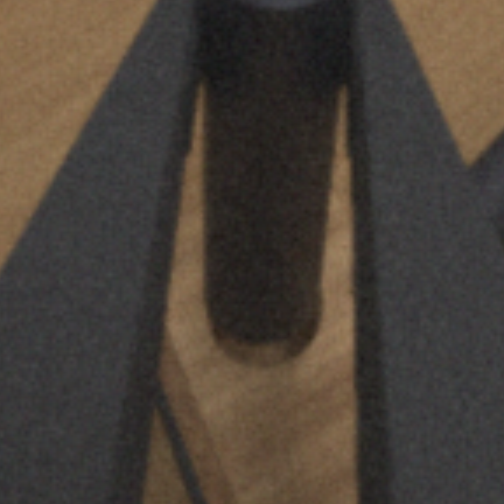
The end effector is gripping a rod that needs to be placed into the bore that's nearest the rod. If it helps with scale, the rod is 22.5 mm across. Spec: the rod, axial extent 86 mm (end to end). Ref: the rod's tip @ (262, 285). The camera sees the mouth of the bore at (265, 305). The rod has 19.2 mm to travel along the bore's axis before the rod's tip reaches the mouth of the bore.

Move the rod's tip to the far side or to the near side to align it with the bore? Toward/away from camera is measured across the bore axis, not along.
Far side

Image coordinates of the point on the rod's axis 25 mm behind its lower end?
(266, 204)

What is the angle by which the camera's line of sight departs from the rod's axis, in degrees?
30

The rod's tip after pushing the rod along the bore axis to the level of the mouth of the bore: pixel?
(261, 339)

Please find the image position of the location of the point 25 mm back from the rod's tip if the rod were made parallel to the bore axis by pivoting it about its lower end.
(262, 206)
